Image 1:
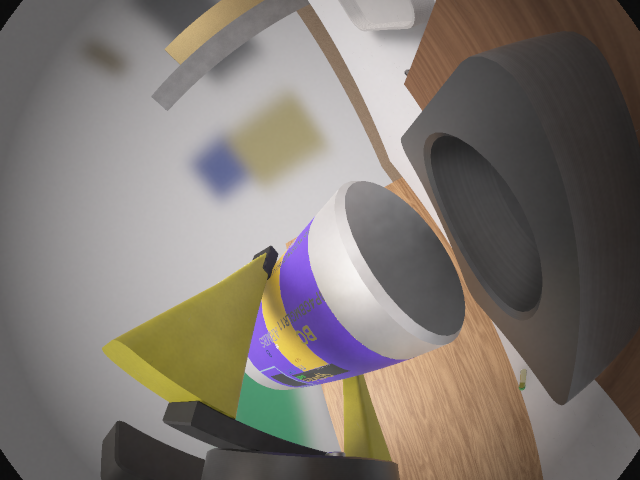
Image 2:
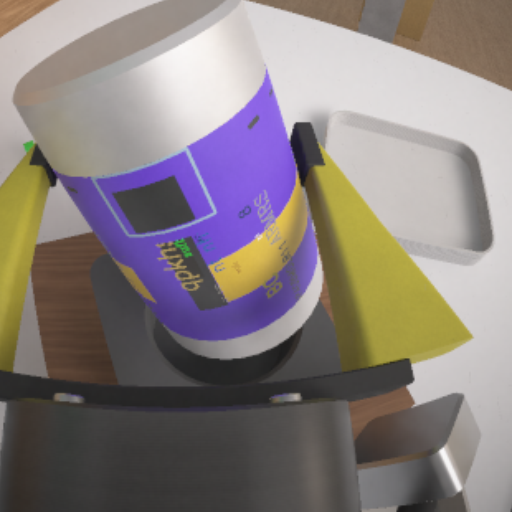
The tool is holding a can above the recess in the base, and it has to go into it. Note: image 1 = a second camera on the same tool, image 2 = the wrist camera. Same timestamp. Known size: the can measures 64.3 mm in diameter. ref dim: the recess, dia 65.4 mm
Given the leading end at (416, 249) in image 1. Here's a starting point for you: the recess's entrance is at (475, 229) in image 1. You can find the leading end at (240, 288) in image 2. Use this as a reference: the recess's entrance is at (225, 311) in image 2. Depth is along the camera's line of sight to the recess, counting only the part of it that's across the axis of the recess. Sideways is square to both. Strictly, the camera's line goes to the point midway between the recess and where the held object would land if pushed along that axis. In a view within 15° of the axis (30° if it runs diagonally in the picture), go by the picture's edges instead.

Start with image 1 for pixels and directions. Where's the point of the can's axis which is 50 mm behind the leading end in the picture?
(329, 309)

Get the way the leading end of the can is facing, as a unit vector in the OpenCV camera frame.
[0.55, -0.57, -0.61]

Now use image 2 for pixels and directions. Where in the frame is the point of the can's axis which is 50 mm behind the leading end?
(195, 194)

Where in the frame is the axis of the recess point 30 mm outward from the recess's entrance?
(234, 285)

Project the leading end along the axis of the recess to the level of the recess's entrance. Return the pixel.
(233, 307)

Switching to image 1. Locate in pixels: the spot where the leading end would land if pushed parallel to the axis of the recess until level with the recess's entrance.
(470, 218)

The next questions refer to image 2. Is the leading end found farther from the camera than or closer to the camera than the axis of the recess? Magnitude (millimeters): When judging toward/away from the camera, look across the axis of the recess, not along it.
Farther, 3 mm

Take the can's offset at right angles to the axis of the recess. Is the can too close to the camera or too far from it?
Too far

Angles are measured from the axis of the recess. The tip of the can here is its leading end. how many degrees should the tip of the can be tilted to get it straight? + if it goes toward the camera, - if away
-7°

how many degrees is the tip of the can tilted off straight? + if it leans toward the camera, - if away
+7°

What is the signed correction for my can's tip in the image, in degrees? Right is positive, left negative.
-27°

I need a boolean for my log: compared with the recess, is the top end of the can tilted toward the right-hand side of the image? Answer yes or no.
no

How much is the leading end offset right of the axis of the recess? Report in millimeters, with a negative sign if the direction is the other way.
3

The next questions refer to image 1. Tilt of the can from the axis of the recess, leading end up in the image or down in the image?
Up

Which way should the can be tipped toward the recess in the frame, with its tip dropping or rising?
dropping
